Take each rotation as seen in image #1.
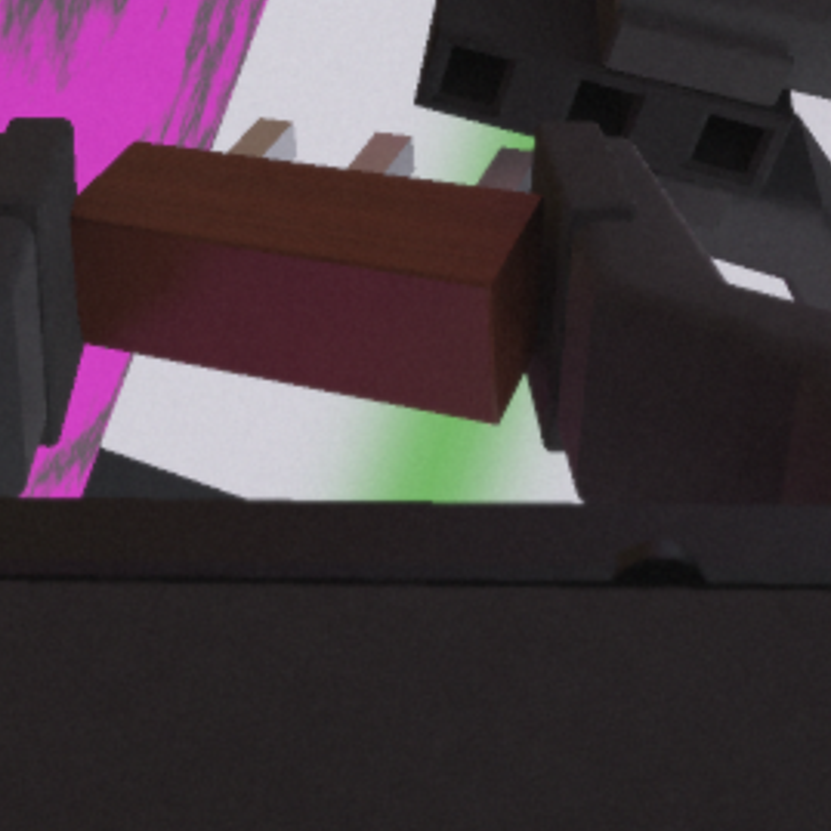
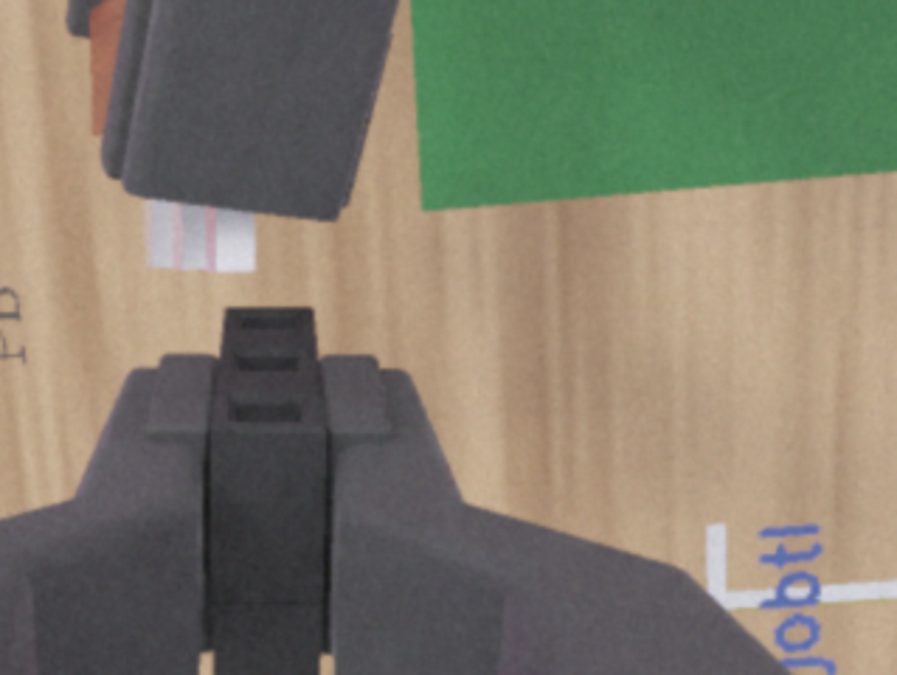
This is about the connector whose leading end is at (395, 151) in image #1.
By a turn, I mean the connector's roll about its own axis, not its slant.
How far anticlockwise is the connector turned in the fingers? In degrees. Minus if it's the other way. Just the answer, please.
+7
